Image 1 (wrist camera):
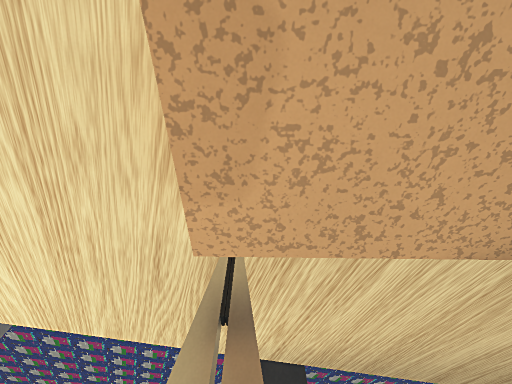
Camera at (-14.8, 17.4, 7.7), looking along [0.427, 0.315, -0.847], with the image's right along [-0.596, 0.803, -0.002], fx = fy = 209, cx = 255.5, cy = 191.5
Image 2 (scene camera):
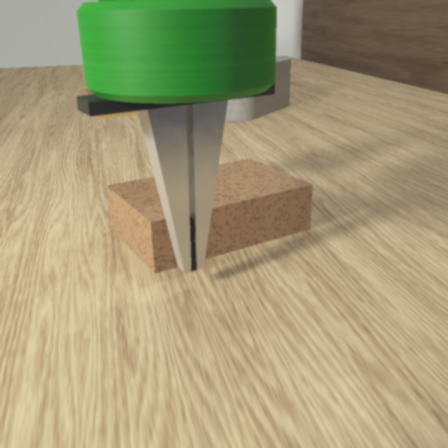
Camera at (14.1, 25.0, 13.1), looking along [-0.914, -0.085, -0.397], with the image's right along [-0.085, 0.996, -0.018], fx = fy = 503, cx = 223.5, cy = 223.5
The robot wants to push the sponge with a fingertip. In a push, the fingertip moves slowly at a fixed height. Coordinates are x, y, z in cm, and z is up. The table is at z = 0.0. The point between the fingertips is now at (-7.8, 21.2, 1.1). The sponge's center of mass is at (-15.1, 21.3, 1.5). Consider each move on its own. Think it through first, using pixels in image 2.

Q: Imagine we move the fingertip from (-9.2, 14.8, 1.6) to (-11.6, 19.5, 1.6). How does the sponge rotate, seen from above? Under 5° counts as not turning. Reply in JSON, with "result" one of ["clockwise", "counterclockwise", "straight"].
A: Center of mass: (209, 207)
Path: (73, 245) to (169, 228)
Looking along the push, its line passes 2.2 cm right of the center of mass.
Pushing on the right turns it counterclockwise.
Answer: {"result": "counterclockwise"}

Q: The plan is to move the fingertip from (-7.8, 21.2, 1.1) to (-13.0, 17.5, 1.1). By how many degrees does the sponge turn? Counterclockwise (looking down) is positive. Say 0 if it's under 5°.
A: Center of mass: (209, 207)
Path: (190, 268) to (141, 225)
Looking along the push, its line passes 4.3 cm left of the center of mass.
Pushing on the left turns it clockwise.
Answer: -30

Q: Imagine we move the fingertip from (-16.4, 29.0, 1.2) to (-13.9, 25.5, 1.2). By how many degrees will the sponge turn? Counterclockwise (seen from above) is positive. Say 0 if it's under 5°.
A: Center of mass: (209, 207)
Path: (330, 205) to (276, 219)
Looking along the push, its line passes 3.4 cm left of the center of mass.
Pushing on the left turns it clockwise.
Answer: -15
